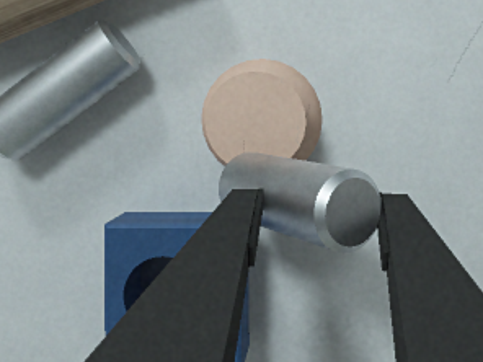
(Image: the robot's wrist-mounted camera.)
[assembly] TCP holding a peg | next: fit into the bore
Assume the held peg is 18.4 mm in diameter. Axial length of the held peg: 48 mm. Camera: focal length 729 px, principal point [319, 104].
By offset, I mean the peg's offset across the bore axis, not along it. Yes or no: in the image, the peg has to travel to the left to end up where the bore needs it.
Yes
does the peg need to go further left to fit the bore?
yes
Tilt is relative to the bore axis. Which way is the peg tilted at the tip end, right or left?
Left
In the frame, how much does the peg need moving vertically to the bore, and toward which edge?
32 mm, toward the bottom edge
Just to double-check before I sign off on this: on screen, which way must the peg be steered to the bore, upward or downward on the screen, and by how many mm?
Downward, 32 mm
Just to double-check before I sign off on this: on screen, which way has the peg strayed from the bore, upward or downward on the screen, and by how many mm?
Upward, 32 mm
